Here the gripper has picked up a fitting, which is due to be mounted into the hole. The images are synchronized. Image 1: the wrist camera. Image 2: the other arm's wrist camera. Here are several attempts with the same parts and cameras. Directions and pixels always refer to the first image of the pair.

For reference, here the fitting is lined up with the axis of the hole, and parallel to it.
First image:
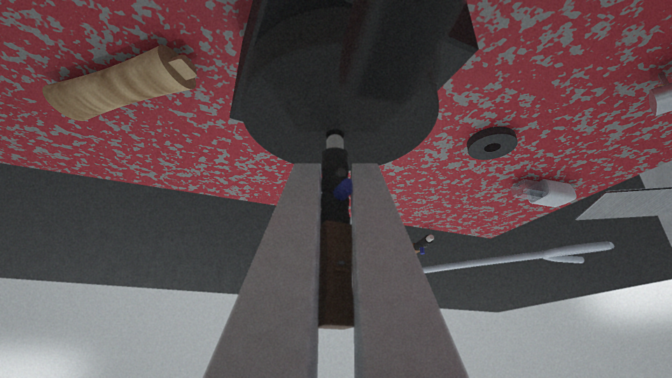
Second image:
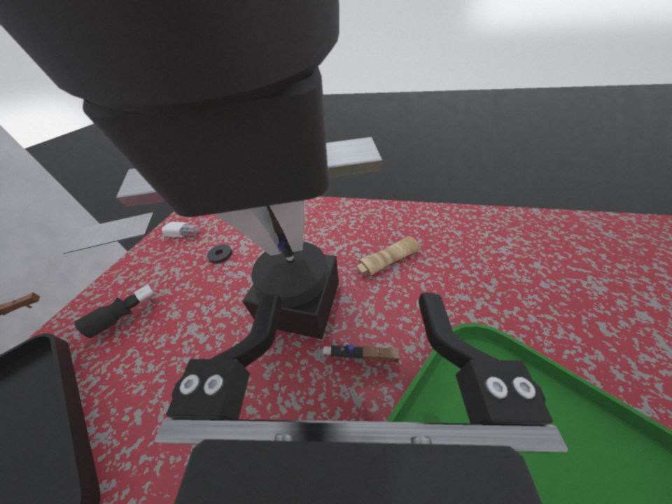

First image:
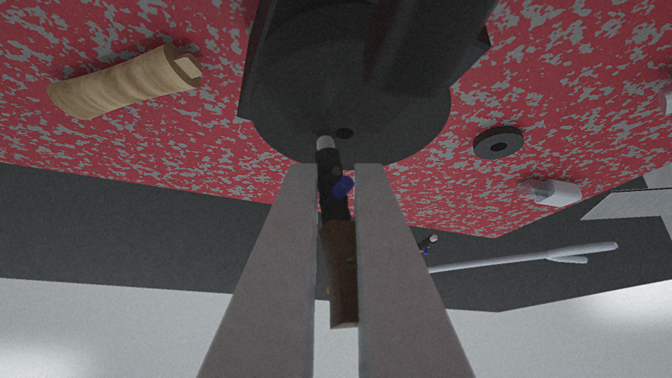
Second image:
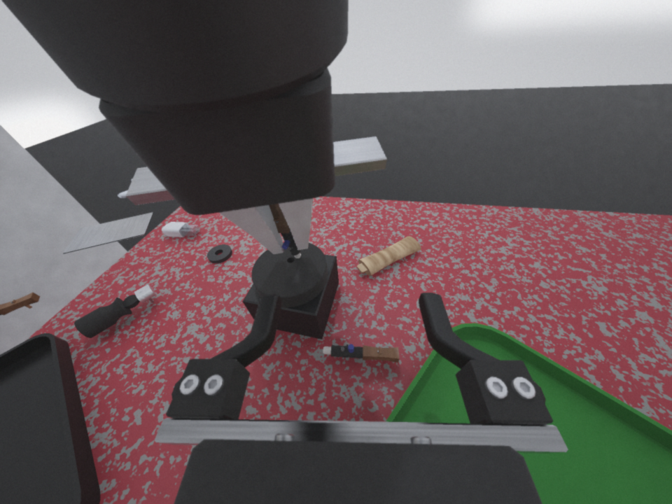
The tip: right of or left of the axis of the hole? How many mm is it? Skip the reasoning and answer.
left, 5.5 mm

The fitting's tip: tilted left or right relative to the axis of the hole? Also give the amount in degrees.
left, 7.5 deg

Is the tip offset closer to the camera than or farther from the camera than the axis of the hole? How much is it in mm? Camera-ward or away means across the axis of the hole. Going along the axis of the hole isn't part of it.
farther, 1.6 mm

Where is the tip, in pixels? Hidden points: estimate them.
x=324, y=139

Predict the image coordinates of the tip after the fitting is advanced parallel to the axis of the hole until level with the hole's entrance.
x=324, y=136

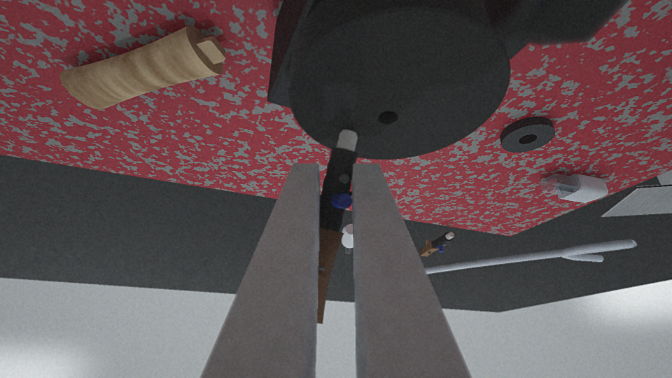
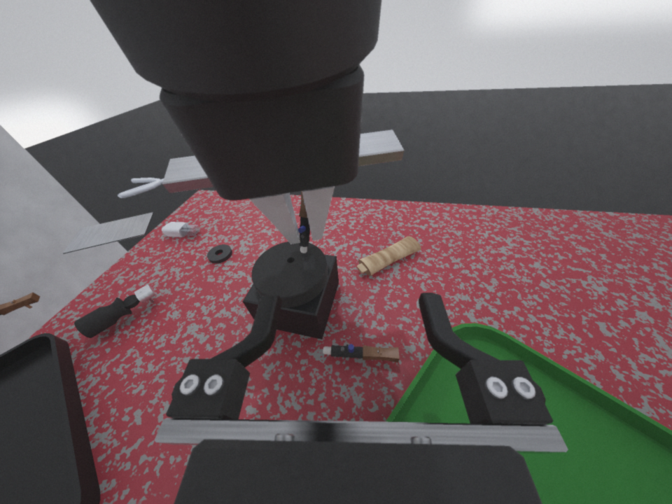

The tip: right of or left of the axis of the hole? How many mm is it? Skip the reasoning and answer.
left, 10.1 mm

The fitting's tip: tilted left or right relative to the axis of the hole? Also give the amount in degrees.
right, 15.5 deg

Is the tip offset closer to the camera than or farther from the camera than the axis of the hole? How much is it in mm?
farther, 3.8 mm

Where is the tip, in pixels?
x=349, y=132

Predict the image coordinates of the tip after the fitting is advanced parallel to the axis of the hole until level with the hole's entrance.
x=349, y=129

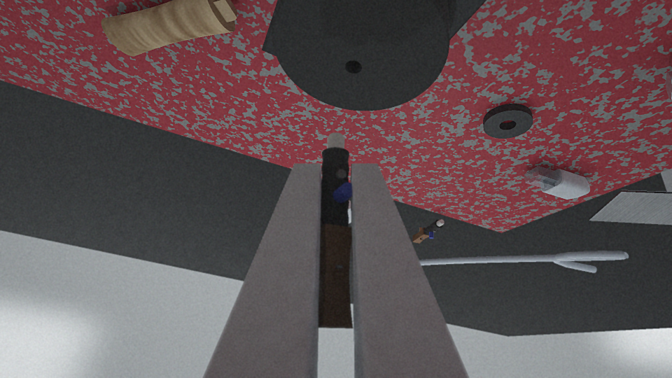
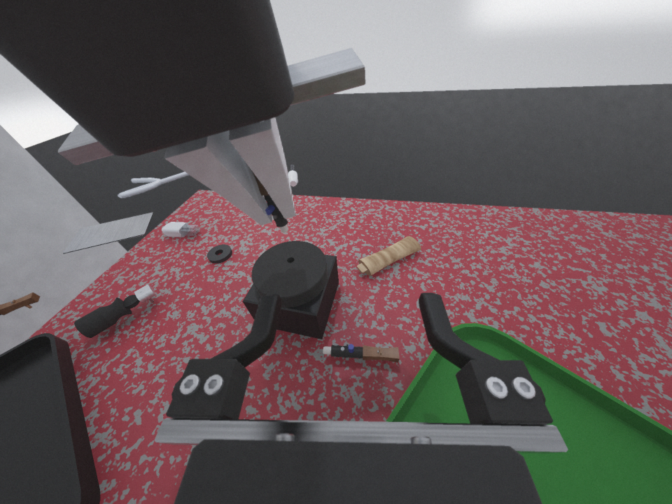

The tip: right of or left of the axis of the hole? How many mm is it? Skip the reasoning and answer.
left, 1.9 mm

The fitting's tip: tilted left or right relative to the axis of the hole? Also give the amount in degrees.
left, 6.9 deg

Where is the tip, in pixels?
x=336, y=136

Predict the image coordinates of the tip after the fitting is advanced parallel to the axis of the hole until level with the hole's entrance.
x=347, y=66

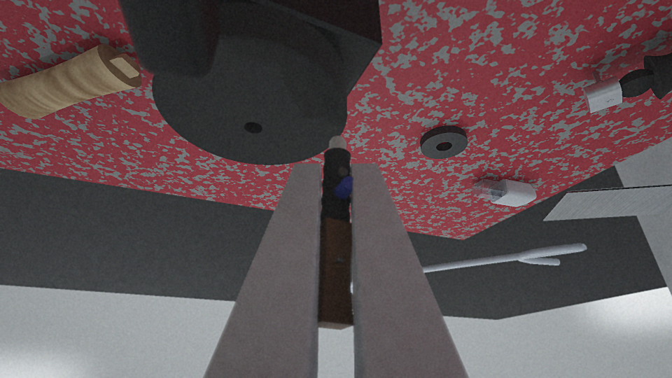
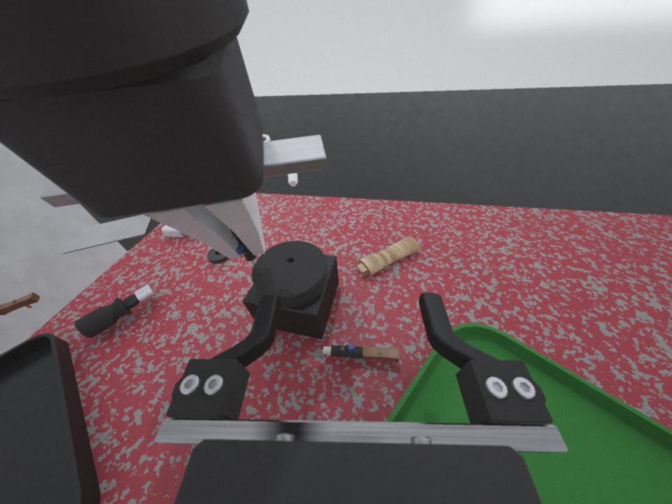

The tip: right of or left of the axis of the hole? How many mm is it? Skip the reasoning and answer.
right, 24.0 mm

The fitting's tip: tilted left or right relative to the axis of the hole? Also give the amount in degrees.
right, 2.0 deg

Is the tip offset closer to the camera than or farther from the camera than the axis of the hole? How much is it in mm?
closer, 4.4 mm

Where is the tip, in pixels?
x=337, y=140

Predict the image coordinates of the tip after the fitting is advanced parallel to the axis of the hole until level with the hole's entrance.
x=337, y=125
